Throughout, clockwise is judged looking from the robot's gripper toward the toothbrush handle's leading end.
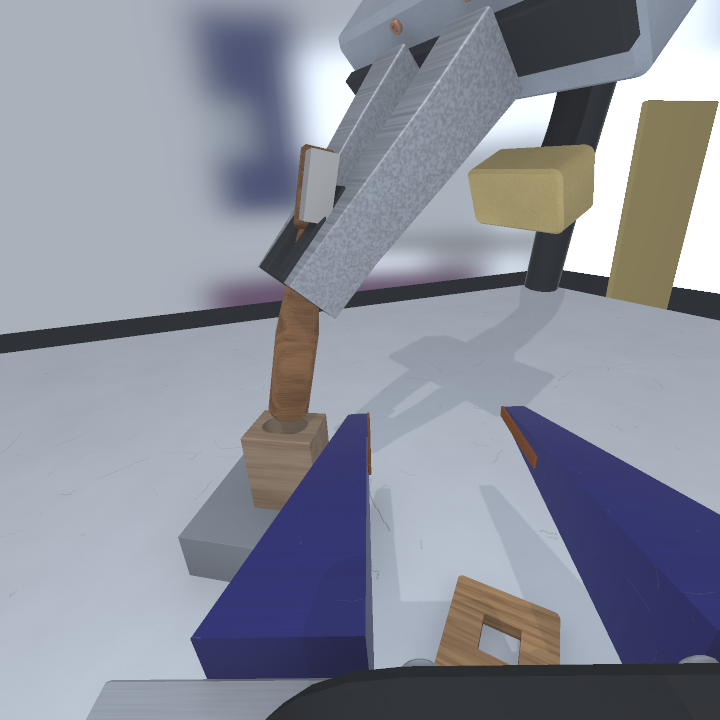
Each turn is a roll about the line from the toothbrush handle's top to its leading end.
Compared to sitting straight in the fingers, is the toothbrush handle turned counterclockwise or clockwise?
clockwise
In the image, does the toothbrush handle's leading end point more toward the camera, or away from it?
away
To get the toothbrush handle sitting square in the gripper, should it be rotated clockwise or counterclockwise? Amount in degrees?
counterclockwise, 14°
